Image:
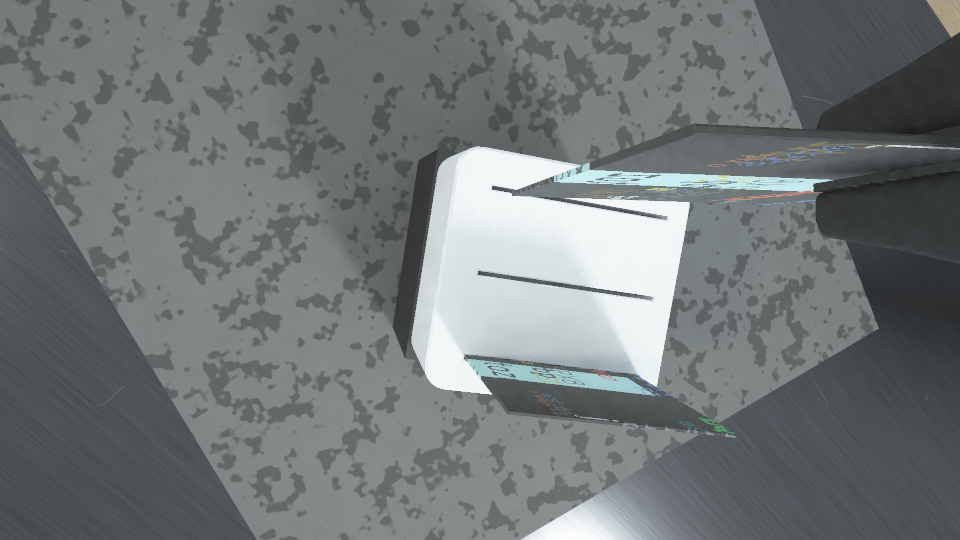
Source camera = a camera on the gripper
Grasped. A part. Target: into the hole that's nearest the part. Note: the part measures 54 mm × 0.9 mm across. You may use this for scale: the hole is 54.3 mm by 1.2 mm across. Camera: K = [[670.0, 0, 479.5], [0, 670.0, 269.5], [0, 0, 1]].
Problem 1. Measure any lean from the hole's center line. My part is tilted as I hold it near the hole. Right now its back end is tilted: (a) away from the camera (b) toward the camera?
b

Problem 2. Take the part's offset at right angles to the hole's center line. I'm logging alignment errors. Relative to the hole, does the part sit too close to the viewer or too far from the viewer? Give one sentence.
It sits too close to the viewer.

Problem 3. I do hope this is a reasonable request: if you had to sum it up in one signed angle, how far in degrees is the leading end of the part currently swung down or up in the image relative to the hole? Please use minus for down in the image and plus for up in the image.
-3°

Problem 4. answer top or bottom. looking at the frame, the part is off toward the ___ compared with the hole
top

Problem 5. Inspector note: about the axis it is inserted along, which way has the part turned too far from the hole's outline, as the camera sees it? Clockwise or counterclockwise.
counterclockwise

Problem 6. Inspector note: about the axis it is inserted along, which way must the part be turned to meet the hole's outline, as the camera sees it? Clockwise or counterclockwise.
clockwise

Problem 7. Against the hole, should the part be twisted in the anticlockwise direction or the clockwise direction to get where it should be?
clockwise
